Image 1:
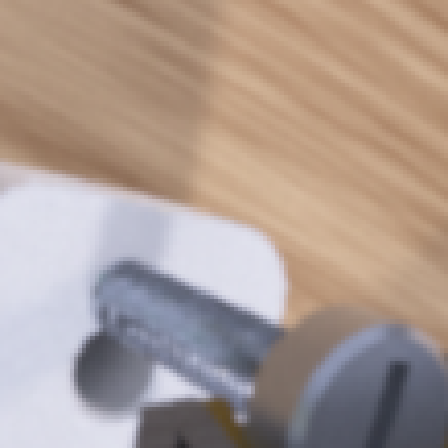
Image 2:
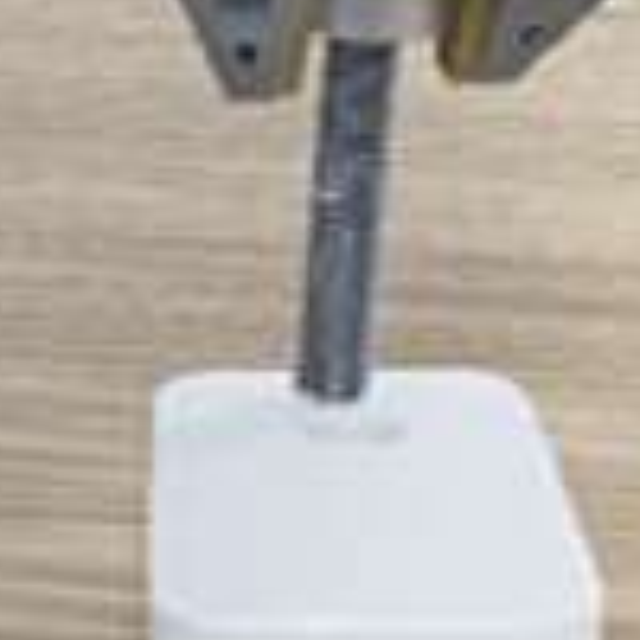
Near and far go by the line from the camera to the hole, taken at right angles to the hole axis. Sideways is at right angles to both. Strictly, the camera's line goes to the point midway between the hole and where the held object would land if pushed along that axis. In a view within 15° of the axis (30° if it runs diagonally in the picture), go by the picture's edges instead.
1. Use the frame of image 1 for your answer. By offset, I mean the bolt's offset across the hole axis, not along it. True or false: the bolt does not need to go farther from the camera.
False
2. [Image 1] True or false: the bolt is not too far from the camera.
True
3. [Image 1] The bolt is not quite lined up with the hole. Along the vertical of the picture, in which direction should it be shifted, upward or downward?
Downward
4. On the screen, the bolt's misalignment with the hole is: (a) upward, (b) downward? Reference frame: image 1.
(a) upward
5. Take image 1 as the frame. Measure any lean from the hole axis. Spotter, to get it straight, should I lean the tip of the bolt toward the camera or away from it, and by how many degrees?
Away from the camera, 4°
